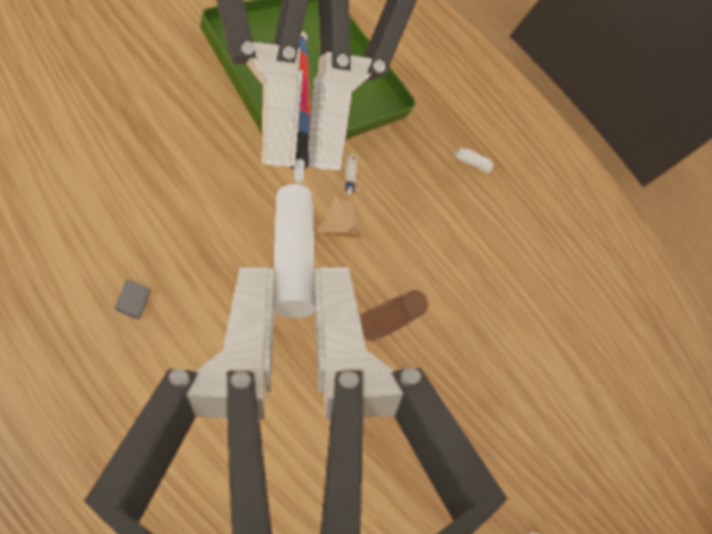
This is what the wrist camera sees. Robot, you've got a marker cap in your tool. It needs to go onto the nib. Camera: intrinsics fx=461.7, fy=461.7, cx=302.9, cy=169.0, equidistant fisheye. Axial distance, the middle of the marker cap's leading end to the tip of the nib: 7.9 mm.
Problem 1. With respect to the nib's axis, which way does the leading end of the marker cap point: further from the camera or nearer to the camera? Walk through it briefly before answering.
If it were straight, the marker cap would be seen about 43° from end-on
It's seen about 50° from end-on
Its back end leans 50 - 43 = 7° further from the camera, so its leading end points nearer to the camera
=> Nearer
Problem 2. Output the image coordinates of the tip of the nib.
[299, 181]
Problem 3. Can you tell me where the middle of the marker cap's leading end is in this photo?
[294, 195]
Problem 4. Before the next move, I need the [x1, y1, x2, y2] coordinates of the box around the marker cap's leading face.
[276, 184, 312, 206]
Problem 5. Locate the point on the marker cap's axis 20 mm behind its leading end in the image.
[294, 242]
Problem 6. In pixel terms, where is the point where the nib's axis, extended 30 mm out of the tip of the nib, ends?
[299, 243]
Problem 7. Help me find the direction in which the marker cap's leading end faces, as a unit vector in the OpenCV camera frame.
[-0.01, -0.73, 0.68]
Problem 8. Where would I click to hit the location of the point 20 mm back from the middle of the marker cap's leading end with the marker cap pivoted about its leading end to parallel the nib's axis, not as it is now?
[294, 237]
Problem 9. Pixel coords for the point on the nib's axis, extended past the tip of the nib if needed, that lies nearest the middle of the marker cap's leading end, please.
[299, 196]
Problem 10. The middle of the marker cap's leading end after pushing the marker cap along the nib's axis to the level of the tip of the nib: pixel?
[294, 181]
